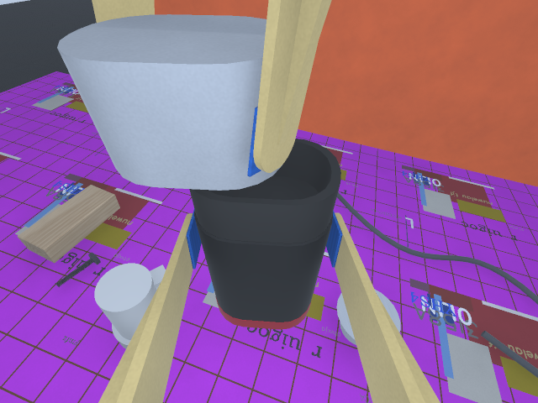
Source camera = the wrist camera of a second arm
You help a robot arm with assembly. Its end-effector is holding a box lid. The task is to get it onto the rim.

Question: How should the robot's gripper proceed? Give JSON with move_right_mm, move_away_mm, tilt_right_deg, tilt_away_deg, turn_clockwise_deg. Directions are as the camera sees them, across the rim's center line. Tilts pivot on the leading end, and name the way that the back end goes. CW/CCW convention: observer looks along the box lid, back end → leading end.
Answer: {"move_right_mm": 19.7, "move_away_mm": -9.0, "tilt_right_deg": 0, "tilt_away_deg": 0, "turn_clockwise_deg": 0}
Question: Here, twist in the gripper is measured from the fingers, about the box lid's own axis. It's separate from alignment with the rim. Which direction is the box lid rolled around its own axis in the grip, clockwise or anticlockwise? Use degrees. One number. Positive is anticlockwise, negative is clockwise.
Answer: 32
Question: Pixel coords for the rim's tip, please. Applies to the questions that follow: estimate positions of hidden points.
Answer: (263, 165)
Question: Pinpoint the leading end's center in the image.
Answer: (202, 148)
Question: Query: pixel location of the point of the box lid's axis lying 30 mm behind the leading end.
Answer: (184, 53)
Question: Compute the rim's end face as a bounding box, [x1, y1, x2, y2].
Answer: [186, 136, 340, 205]
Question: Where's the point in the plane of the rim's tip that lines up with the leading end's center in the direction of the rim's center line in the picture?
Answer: (203, 154)
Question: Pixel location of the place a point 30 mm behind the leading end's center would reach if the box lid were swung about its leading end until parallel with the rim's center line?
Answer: (184, 53)
